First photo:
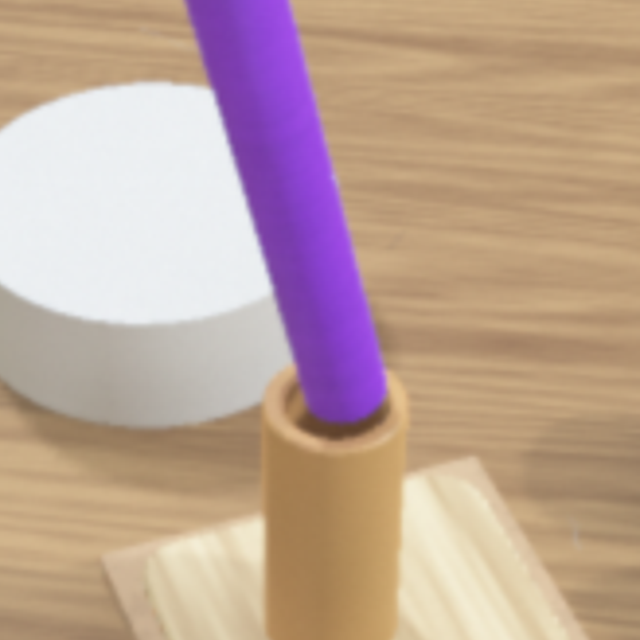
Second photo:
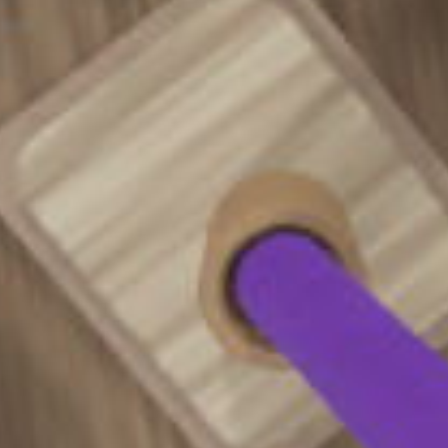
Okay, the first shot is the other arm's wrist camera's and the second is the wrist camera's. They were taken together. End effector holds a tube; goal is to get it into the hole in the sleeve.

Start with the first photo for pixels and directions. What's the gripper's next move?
Swing the tube's back end 10 deg to the right and 11 deg further from the camera, pivoting on its leading end. Shift the tube 1.2 mm to the left. Then guide it straight in.
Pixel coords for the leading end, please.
(345, 387)
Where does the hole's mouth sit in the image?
(335, 400)
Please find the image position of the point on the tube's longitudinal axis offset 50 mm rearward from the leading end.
(269, 117)
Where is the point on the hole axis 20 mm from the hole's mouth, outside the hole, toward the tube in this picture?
(337, 277)
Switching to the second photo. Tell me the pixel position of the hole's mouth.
(283, 288)
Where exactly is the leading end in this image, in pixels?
(283, 280)
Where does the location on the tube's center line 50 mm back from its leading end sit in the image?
(433, 432)
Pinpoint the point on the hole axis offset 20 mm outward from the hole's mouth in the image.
(286, 320)
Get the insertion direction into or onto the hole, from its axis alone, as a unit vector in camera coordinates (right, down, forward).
[-0.21, -0.05, 0.98]
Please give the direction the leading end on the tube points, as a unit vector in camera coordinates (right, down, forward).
[-0.43, -0.17, 0.89]
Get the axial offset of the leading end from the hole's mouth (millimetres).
2.5 mm
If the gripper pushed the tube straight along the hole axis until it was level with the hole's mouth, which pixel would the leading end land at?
(283, 277)
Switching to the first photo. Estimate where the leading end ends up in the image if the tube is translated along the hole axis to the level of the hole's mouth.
(344, 402)
